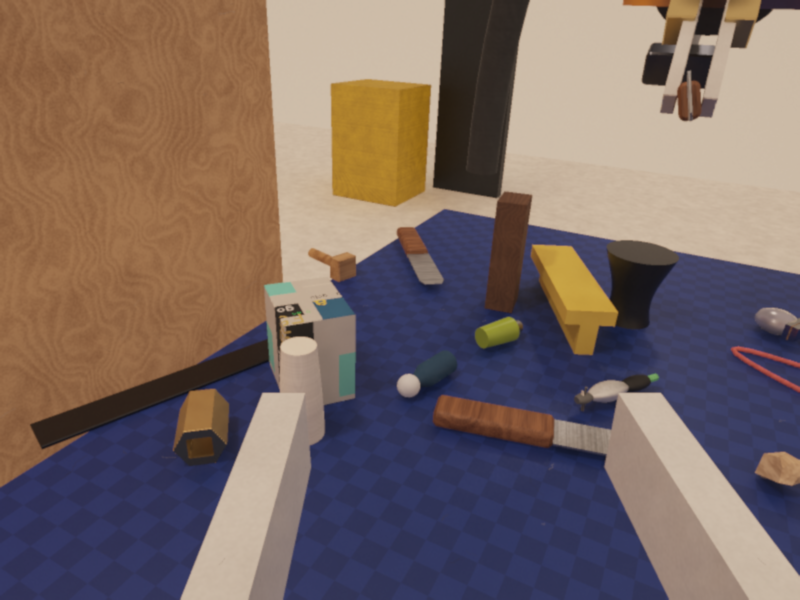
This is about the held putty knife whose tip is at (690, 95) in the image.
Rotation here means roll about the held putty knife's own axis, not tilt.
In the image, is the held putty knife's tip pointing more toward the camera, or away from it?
toward
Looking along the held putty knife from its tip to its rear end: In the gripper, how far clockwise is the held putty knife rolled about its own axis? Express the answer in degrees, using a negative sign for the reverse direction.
-16
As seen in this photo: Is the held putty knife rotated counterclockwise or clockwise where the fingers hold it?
counterclockwise
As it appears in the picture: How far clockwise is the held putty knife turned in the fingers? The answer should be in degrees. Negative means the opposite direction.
-16
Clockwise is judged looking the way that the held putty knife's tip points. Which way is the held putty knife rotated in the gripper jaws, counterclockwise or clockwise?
clockwise
